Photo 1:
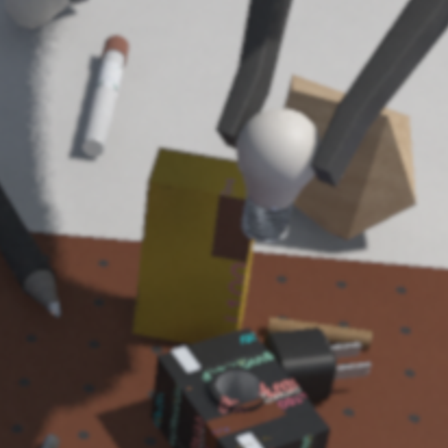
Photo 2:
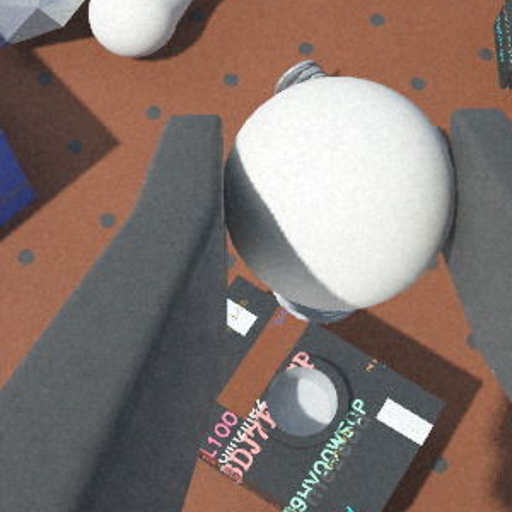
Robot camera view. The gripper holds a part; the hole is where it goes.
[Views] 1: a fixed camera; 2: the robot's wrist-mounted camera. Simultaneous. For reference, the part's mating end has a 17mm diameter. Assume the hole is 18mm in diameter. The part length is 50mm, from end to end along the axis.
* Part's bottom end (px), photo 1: [264, 229]
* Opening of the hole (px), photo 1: [238, 386]
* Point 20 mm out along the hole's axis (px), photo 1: [244, 350]
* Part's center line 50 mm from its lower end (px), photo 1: [284, 118]
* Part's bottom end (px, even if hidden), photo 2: [320, 275]
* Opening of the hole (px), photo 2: [301, 401]
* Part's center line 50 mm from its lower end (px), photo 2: [348, 146]
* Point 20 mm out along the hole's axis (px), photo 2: [307, 387]
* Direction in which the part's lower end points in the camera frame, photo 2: [-0.02, 0.38, 0.92]
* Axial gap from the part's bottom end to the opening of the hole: 87.9 mm
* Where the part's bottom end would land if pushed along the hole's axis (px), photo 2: [290, 375]
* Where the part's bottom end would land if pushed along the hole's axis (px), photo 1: [237, 398]

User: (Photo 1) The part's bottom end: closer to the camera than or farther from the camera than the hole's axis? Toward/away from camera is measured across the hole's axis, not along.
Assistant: Closer
